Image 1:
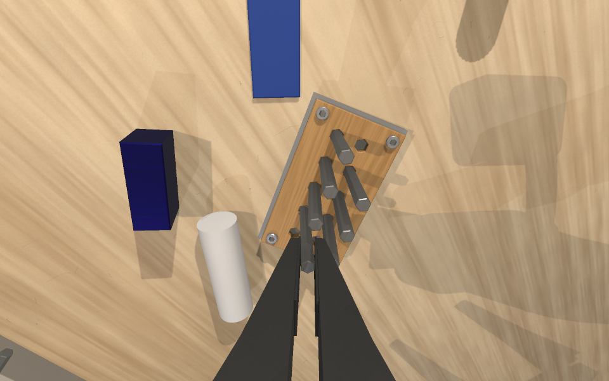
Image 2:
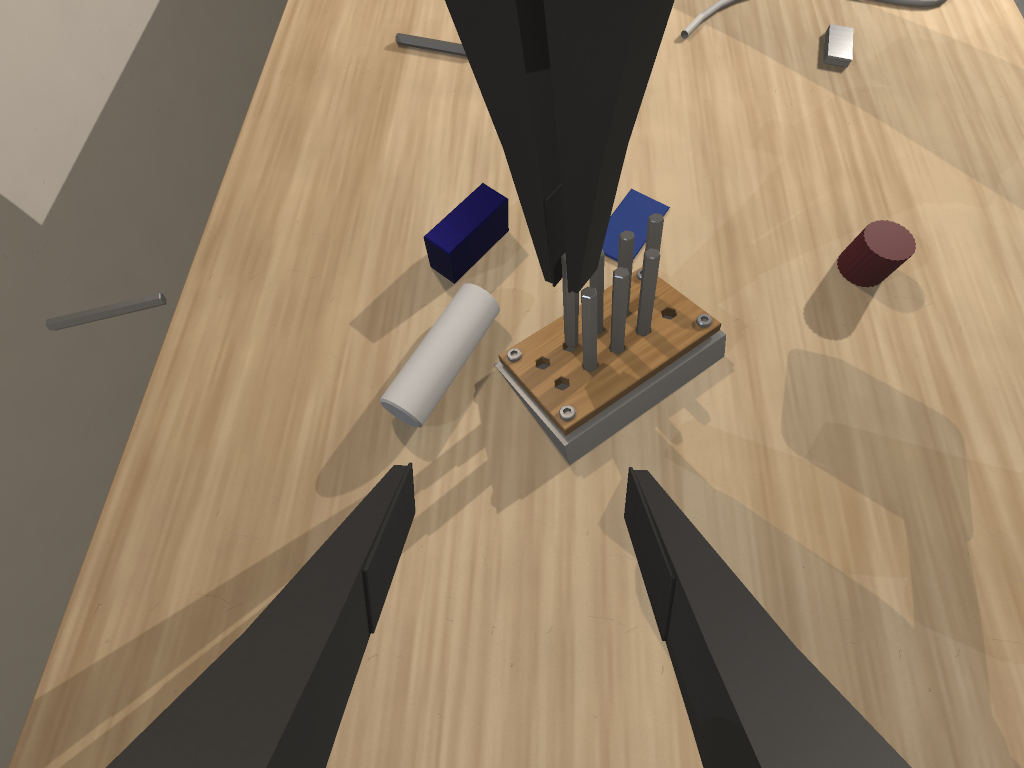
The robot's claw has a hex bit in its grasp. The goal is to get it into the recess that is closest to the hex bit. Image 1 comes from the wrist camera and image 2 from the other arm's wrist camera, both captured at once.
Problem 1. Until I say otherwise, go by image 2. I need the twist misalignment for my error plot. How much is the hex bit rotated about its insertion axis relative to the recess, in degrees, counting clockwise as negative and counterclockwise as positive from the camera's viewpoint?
21°
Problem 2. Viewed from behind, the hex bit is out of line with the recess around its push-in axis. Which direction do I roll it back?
Clockwise
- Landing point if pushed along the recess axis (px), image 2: [571, 344]
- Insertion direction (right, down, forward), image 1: [0.02, -0.35, 0.94]
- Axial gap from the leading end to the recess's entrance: 1.5 mm
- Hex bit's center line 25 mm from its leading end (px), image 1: [305, 232]
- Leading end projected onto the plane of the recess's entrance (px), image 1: [304, 209]
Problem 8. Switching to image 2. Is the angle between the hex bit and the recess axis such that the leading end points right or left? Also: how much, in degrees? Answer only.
1° left
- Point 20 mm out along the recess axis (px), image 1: [303, 227]
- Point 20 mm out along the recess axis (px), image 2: [568, 316]
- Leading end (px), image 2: [571, 342]
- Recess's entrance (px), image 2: [570, 345]
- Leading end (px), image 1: [304, 210]
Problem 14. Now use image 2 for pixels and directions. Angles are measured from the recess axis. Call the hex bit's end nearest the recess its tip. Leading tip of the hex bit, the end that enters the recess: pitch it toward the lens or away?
Toward the lens
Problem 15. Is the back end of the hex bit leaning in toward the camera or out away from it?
toward
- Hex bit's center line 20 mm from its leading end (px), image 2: [571, 314]
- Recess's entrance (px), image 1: [304, 211]
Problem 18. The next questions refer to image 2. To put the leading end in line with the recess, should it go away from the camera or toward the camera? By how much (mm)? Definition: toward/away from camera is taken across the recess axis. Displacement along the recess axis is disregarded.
0.6 mm toward
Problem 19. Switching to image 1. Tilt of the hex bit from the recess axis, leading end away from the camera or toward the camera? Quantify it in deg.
1° toward
